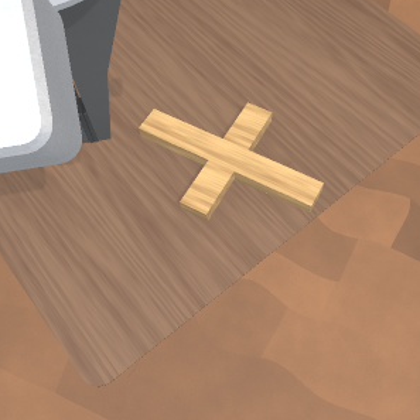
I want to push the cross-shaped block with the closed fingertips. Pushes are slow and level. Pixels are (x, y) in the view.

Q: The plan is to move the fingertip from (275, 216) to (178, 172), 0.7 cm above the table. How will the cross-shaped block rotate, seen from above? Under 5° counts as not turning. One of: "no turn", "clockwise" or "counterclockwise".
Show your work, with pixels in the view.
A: In the view, it goes mostly left.
The center of mass is at (228, 158).
The push's line passes below the center of mass.
Pushing left, below the center of mass, turns it clockwise.
Answer: clockwise
